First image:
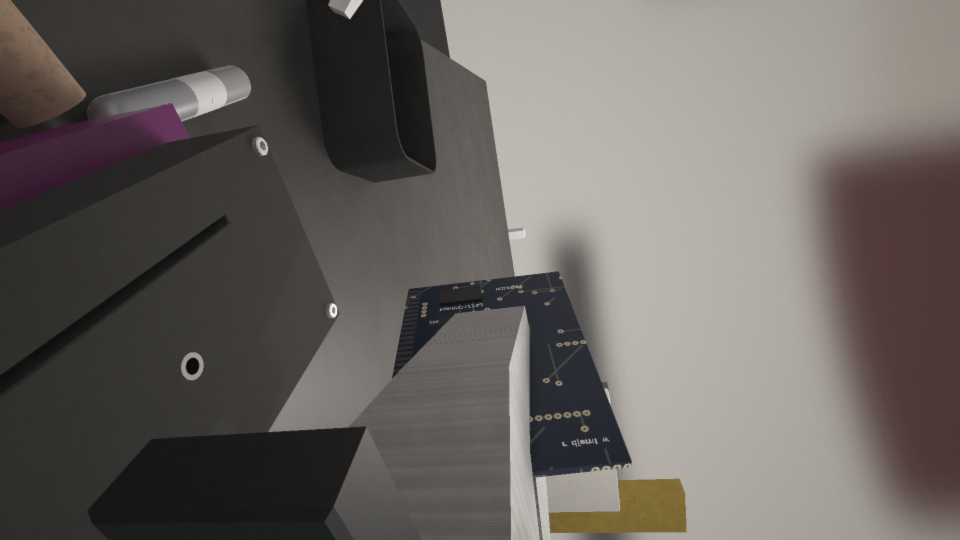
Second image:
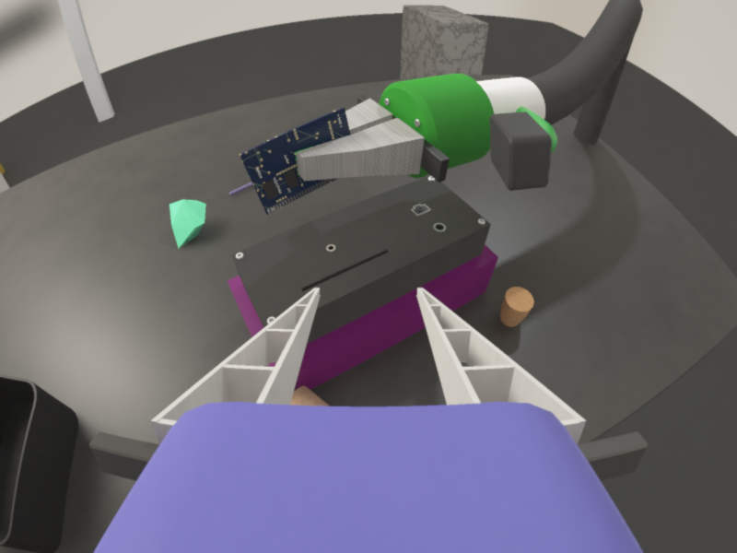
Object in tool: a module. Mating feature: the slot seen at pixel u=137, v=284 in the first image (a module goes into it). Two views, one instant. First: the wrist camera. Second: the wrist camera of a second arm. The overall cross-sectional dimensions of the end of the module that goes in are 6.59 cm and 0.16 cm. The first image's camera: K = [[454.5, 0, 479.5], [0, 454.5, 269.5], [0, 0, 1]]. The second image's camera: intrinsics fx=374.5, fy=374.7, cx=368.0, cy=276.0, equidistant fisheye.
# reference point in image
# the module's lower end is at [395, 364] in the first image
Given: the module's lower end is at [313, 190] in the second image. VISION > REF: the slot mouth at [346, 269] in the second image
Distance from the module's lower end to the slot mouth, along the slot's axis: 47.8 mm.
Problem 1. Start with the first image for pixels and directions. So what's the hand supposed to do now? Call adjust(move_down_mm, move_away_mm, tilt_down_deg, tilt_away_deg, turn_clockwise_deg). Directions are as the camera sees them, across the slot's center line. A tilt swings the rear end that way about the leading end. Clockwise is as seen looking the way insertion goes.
adjust(-23.6, -21.5, 1, -9, -1)
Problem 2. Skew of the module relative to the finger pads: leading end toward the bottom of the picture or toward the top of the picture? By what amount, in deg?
Up, 6°
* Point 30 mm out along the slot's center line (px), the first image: [262, 269]
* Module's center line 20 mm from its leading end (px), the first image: [479, 355]
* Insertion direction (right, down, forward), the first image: [-0.98, 0.11, 0.18]
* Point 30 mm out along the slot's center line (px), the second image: [344, 237]
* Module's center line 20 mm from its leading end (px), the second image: [304, 164]
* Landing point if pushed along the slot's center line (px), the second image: [320, 243]
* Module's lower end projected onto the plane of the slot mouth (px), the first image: [219, 378]
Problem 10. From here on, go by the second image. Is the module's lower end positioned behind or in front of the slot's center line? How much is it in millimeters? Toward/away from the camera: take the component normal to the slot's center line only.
Behind, 27 mm
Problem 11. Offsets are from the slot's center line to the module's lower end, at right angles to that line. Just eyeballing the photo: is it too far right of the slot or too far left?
It's too far left.
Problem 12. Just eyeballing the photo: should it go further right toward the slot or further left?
It should go further right.
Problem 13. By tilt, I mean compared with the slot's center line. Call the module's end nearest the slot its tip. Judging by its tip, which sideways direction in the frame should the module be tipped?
Left
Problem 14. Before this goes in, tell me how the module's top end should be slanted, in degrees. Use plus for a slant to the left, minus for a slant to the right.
-9°
